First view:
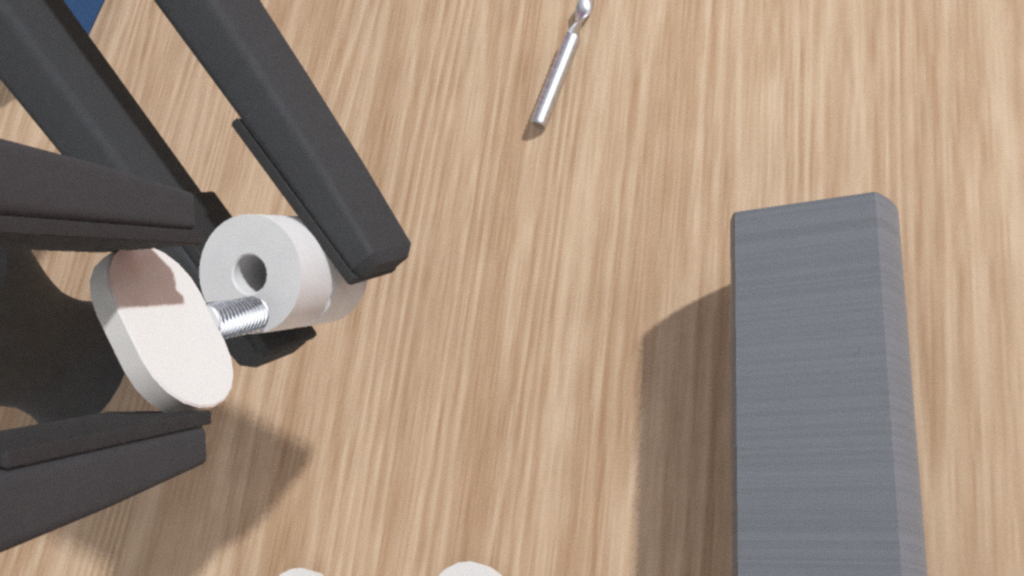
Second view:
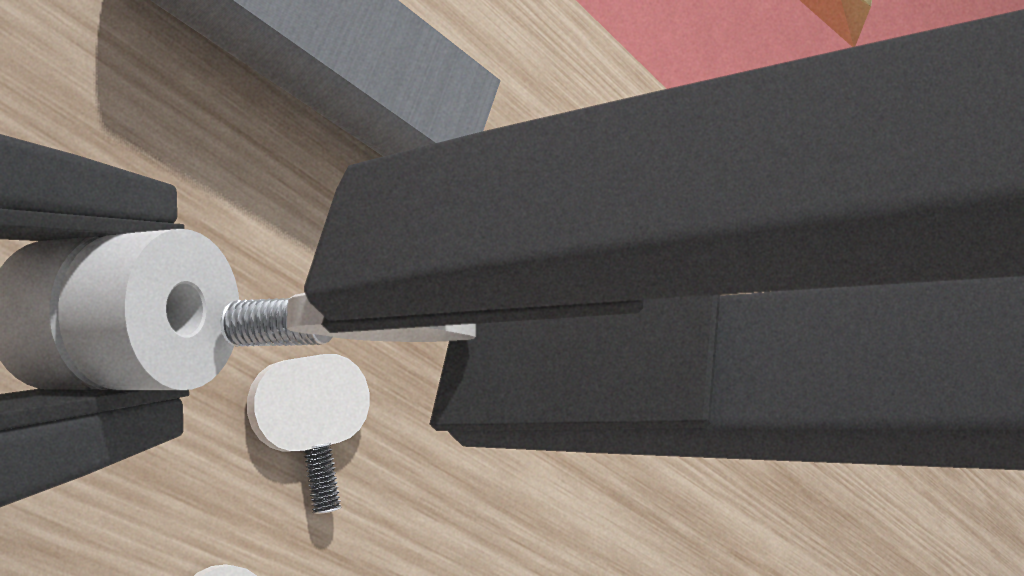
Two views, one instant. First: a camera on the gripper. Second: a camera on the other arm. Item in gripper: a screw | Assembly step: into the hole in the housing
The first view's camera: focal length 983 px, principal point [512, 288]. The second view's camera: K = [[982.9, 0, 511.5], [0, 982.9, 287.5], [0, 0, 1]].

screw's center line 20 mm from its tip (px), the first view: [174, 327]
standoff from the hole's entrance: 1.8 mm
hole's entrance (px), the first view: [249, 274]

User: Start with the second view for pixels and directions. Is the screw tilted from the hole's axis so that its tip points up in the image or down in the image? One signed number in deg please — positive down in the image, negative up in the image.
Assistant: -0.1

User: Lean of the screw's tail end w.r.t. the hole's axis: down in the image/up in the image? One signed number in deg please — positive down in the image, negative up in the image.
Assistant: +0.1
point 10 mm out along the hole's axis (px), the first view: [210, 276]
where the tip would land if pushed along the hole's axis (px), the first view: [261, 313]
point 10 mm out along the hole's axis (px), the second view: [252, 306]
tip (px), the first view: [254, 314]
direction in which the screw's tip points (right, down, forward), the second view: [-0.92, 0.04, 0.38]
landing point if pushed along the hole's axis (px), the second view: [223, 323]

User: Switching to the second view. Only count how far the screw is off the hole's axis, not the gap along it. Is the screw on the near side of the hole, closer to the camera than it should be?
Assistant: No

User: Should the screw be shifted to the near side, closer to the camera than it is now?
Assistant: Yes
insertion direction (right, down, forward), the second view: [-0.91, 0.04, 0.41]
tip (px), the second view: [234, 323]
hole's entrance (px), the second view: [186, 309]
